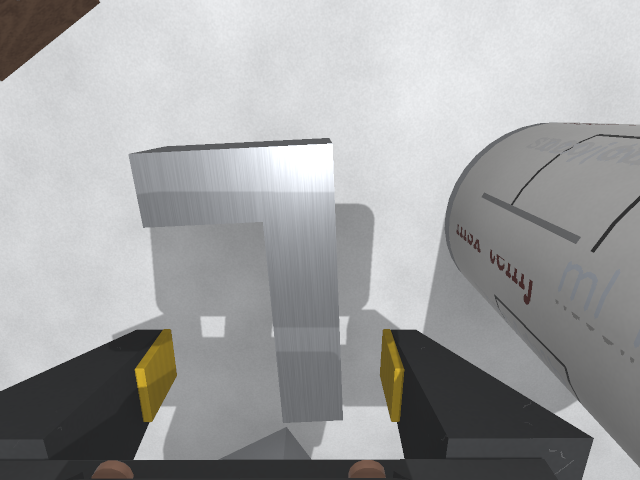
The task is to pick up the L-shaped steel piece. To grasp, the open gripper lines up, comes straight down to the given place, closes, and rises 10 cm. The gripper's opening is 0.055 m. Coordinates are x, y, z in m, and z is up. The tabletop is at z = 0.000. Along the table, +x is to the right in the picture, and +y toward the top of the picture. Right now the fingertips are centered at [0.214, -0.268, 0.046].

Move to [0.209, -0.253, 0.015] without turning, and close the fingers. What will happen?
It's held firmly, and lifts cleanly.

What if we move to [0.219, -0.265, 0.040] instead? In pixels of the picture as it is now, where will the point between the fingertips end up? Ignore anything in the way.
[297, 330]

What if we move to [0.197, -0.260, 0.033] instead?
[222, 301]
